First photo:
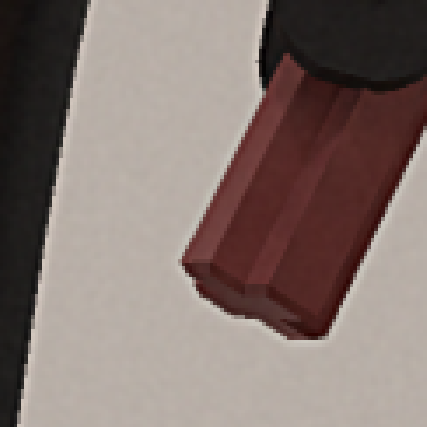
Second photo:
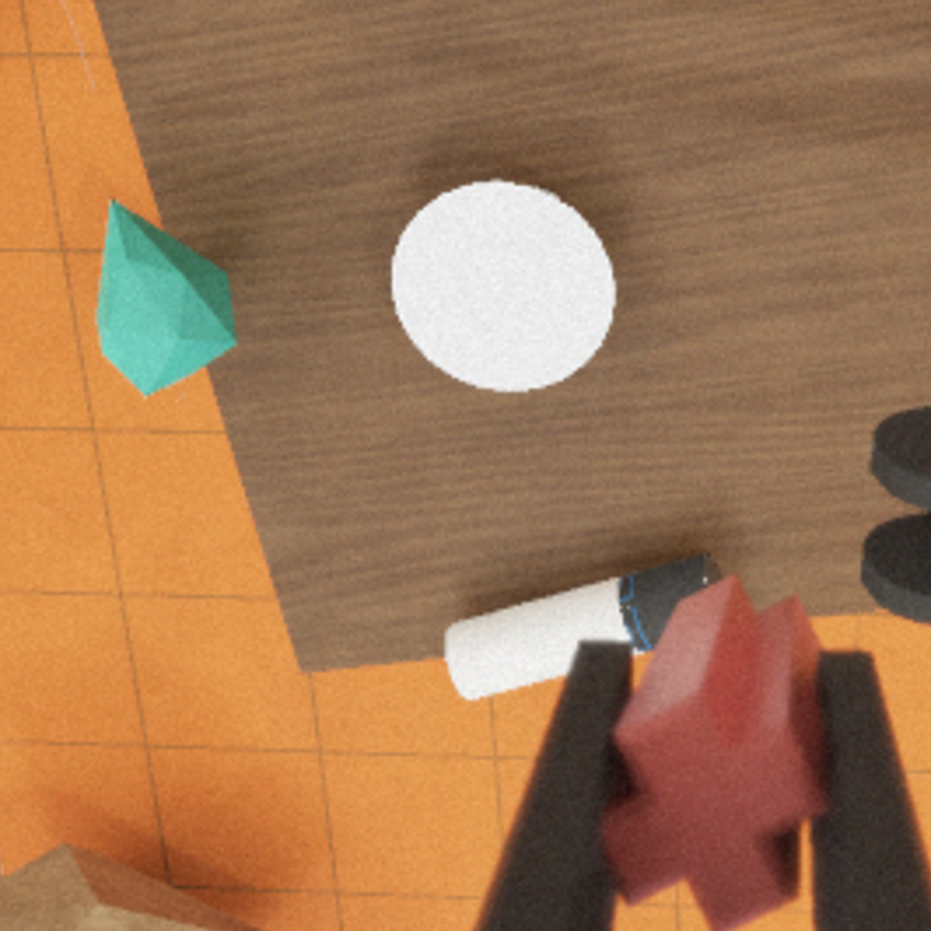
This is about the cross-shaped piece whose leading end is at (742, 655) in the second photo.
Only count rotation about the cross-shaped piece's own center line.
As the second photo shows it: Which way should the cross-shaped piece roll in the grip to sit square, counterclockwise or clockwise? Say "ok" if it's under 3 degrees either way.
Clockwise

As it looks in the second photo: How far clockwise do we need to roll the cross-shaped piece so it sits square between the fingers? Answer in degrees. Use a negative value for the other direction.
+29.1

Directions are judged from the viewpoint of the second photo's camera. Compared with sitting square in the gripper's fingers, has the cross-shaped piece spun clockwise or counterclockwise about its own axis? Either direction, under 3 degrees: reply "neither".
Counterclockwise

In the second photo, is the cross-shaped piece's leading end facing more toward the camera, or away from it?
Away

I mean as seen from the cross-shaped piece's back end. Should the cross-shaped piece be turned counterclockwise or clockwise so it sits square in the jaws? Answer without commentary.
Clockwise
